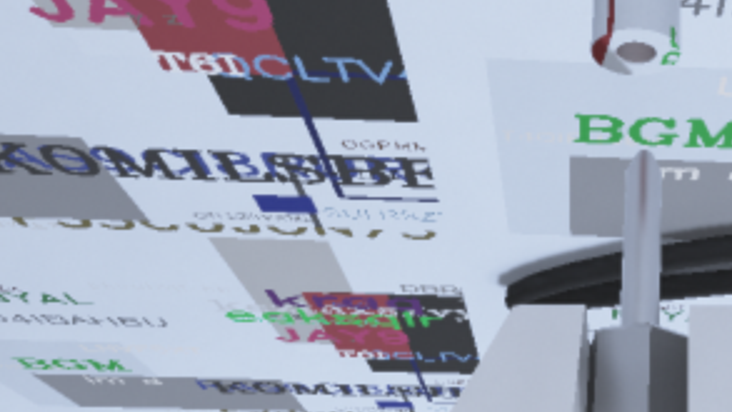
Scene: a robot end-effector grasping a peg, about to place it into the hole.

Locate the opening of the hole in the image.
[635, 53]

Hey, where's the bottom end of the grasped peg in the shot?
[644, 153]

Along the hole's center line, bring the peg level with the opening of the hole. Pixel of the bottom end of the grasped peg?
[645, 107]

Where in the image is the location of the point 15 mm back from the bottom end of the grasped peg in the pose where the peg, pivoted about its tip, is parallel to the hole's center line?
[641, 279]

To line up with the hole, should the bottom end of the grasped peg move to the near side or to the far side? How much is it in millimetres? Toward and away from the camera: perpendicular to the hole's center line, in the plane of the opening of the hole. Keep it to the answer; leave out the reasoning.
12 mm to the near side

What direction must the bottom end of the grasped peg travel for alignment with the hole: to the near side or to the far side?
near side

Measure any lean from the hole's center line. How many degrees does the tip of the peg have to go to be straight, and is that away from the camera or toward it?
2°, toward the camera

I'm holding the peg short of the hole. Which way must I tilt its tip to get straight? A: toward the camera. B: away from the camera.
A

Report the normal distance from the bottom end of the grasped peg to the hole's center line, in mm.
12
